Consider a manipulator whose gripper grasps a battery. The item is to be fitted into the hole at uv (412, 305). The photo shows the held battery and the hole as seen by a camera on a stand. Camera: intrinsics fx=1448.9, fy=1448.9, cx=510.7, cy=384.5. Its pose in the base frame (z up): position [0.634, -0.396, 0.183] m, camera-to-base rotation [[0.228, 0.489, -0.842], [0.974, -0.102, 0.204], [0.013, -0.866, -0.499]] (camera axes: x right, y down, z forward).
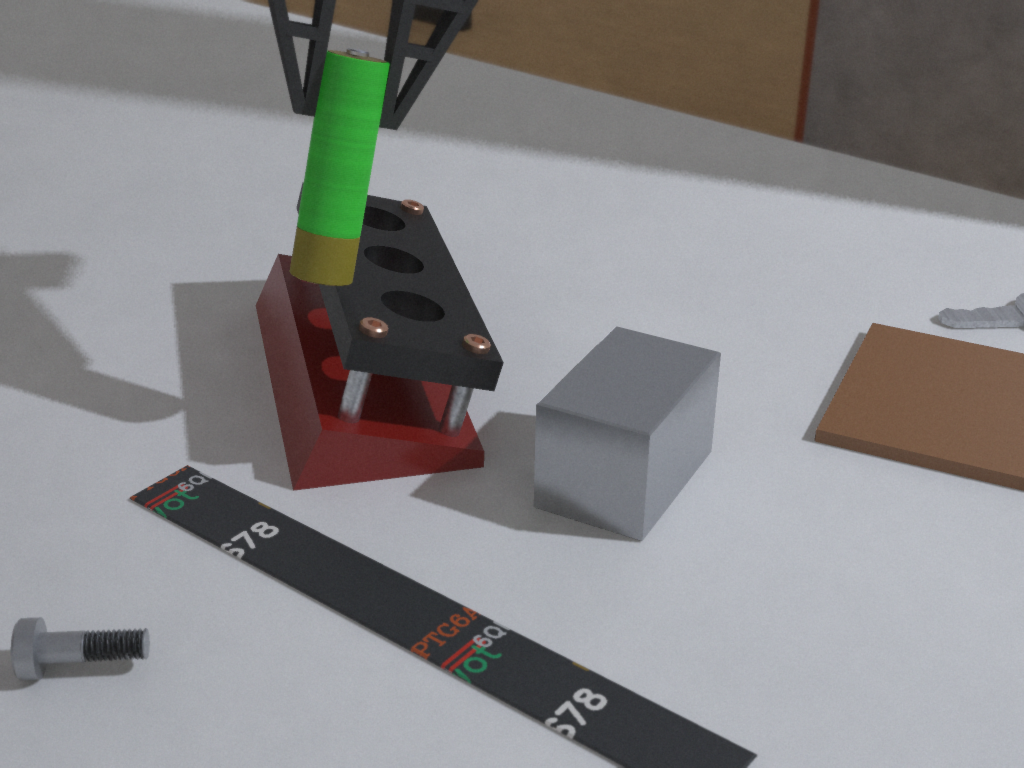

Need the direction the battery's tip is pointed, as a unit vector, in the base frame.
[0.20, -0.23, -0.95]
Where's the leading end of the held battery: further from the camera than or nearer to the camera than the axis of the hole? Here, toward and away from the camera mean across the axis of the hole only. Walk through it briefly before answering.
Tip at (320, 278), hole at (412, 305)
Gap along the axis ≈ 2.9 mm
Pushed straight in, it lands at (317, 289)
Its miss has a component of 9.9 px nearer to the camera
Scale that way ≈ 1.72 px/mm
Offset = 9.9 / 1.72 = 5.8 mm
Answer: Nearer
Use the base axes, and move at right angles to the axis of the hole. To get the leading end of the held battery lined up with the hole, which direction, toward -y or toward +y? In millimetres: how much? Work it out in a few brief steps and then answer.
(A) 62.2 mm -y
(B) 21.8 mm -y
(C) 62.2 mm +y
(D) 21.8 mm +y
Move to the right ≈ 21.9 mm, along [0.25, 0.93, -0.27]
Move further from the camera ≈ 5.8 mm, along [-0.97, 0.24, -0.07]
y: 21.9 × 0.93 + 5.8 × 0.24 = 21.8 mm
Answer: D
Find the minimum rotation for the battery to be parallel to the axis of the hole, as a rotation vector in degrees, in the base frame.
[-3, 11, -3]
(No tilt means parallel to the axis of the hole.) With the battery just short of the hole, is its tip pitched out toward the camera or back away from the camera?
Out toward the camera
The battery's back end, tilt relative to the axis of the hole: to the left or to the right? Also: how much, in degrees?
5° left
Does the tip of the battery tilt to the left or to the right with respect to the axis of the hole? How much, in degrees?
5° right
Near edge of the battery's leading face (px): (317, 284)
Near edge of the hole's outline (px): (410, 318)
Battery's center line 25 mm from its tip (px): (338, 169)
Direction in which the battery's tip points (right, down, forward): [-0.19, 0.95, 0.26]
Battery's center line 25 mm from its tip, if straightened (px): (347, 176)
